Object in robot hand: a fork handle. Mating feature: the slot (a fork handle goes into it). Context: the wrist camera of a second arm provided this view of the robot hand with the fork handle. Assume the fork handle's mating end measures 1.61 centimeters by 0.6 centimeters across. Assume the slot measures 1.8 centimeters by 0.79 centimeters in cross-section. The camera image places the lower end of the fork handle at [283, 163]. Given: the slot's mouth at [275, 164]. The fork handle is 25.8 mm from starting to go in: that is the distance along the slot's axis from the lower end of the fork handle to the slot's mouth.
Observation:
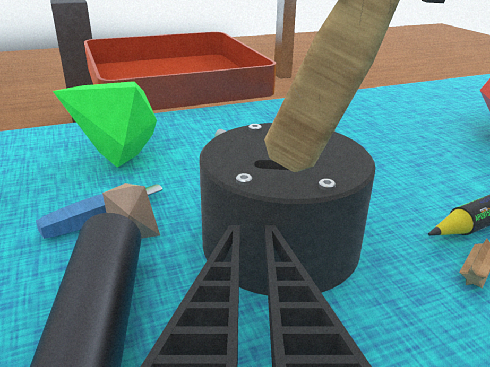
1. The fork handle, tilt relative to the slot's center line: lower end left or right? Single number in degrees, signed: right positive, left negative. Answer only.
-22
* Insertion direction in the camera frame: [-0.02, 0.87, 0.48]

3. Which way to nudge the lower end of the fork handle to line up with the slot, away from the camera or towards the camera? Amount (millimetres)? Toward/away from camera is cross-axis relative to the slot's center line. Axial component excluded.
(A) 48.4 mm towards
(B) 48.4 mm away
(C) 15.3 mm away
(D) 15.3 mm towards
B

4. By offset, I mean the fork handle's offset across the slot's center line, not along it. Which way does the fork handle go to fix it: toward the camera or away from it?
Away from the camera, 48.4 mm.
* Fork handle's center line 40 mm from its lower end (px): [352, 32]
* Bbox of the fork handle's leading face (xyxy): [268, 154, 298, 172]
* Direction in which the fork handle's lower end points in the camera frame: [-0.39, 0.79, 0.47]

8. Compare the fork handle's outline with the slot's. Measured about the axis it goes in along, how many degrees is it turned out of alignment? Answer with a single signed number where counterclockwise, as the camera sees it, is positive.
-15 degrees

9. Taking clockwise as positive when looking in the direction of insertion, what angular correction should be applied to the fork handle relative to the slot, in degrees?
-15°
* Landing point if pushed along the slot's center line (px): [278, 235]
